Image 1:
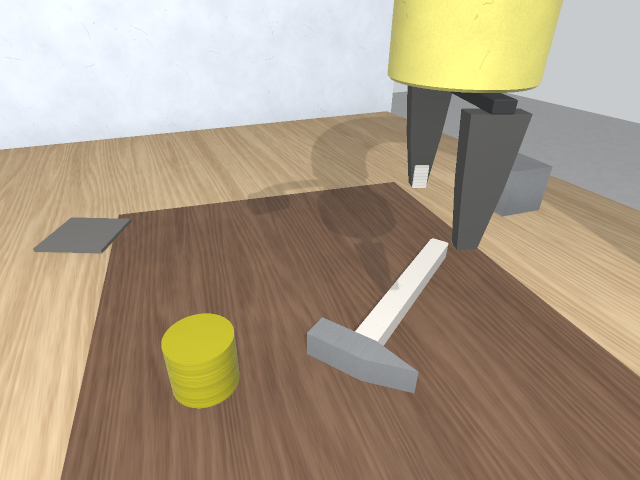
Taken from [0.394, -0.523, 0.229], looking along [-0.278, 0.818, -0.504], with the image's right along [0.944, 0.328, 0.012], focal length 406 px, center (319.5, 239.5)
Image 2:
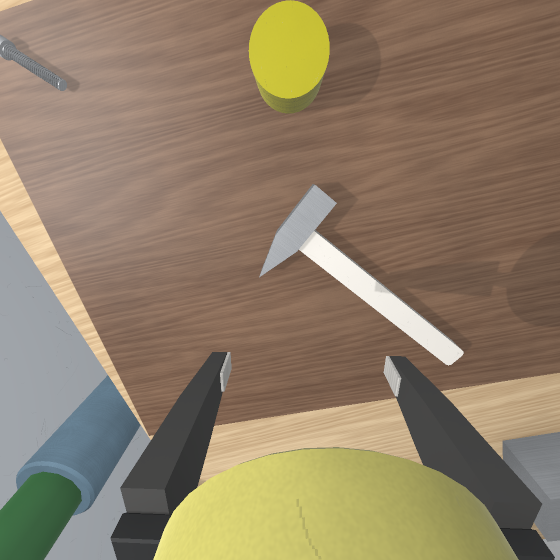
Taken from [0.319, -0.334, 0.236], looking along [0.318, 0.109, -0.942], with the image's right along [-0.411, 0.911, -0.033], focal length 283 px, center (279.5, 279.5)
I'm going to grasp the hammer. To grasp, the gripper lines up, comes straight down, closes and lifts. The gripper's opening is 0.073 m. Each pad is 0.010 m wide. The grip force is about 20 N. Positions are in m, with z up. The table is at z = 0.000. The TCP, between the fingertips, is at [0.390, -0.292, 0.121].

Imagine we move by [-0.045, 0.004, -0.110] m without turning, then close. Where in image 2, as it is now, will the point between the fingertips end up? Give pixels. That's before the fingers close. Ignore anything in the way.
[328, 236]

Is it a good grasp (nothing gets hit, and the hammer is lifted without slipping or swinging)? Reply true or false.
false
